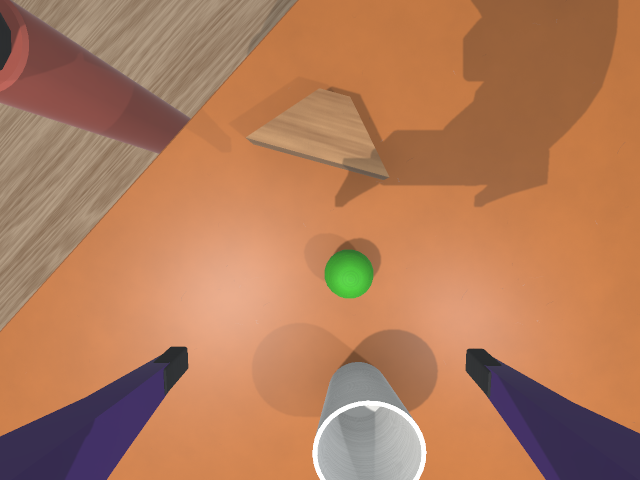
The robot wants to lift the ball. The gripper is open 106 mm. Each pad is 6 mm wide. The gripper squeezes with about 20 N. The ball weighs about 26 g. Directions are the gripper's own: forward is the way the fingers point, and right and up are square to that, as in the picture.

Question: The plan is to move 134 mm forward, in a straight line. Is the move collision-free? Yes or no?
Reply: Yes

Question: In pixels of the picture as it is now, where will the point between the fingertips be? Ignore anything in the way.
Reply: [325, 279]

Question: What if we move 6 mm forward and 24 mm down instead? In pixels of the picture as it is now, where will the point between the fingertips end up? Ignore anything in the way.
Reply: [325, 409]

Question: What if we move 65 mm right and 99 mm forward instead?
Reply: [420, 291]
